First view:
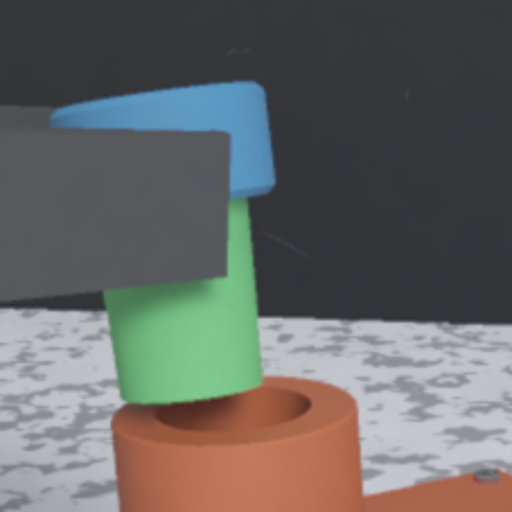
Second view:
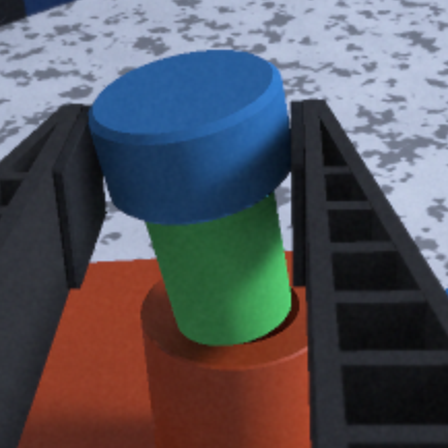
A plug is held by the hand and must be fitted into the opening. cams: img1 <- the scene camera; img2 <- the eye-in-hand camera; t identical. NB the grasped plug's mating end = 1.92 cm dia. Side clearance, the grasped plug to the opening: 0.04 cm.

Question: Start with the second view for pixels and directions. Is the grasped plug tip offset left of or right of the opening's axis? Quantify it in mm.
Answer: left, 1 mm
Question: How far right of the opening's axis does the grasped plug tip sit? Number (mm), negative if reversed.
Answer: -1
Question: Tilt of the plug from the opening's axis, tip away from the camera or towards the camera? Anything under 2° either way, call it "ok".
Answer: ok
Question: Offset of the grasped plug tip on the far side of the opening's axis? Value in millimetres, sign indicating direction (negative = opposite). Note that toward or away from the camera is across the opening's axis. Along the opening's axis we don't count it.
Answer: -5
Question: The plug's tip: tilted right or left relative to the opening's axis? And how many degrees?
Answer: right, 8°
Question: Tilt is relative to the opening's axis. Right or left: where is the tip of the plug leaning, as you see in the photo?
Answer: right
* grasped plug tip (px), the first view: (191, 390)
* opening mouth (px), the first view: (232, 408)
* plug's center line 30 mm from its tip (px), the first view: (162, 153)
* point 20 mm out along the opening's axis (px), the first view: (220, 254)
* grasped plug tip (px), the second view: (233, 308)
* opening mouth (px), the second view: (237, 305)
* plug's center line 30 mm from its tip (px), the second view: (193, 136)
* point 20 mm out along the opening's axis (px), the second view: (232, 197)
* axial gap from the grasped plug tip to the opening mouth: 3 mm
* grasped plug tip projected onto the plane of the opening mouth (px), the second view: (234, 325)
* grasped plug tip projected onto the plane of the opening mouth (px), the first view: (193, 414)
